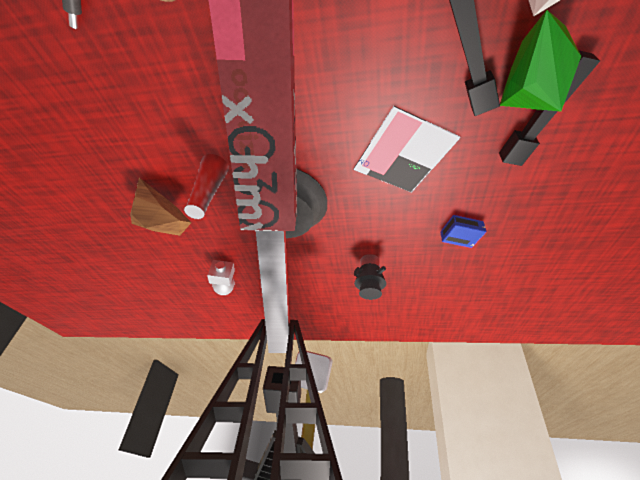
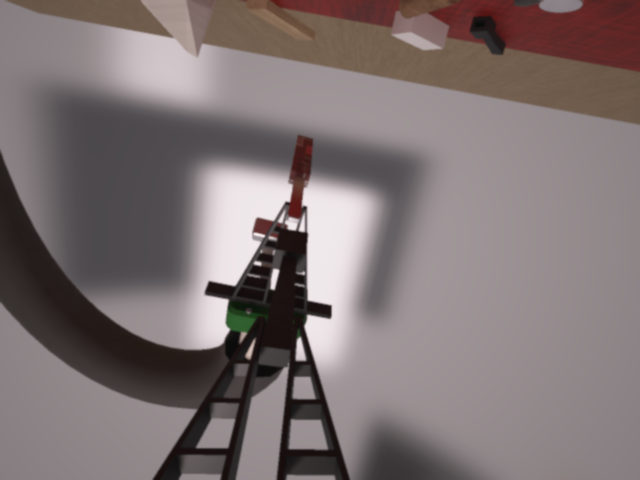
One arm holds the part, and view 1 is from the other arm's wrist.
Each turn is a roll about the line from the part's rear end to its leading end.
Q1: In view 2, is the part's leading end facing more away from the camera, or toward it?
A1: away
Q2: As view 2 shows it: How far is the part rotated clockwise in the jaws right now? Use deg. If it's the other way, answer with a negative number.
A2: +9.2
